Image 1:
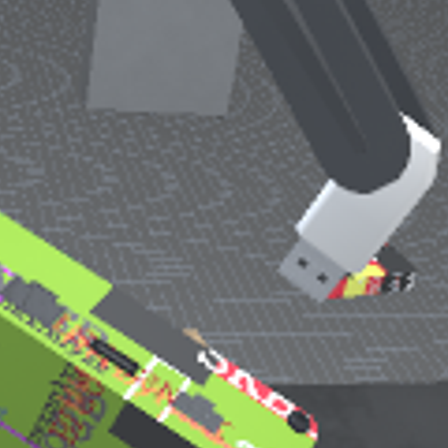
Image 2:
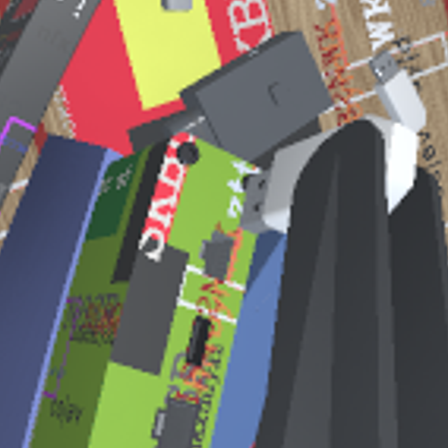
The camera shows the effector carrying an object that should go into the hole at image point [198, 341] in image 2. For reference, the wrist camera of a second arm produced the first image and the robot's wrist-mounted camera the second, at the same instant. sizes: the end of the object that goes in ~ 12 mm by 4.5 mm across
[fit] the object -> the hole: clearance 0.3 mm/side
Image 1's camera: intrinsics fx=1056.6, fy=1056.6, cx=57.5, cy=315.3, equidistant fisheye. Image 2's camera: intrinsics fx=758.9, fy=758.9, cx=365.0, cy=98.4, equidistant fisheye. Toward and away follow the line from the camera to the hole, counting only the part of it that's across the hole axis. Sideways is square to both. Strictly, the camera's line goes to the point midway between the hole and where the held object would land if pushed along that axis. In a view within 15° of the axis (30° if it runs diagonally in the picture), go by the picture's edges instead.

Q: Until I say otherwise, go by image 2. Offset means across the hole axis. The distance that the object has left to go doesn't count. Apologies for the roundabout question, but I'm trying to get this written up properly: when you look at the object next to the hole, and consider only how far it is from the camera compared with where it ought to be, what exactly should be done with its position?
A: Move it farther from the camera
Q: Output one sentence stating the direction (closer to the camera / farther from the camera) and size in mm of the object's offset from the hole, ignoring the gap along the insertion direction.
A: The object is 3.3 mm closer to the camera.
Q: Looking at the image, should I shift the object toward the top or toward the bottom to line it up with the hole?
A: Shift it toward the bottom of the image.
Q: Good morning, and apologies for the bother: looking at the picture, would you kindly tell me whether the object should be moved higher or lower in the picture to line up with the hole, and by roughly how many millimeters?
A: Lower, by 29.9 mm
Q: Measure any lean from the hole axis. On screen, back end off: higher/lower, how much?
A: Higher, 3°
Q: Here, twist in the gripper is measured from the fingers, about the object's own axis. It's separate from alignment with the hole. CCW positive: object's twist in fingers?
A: +13°
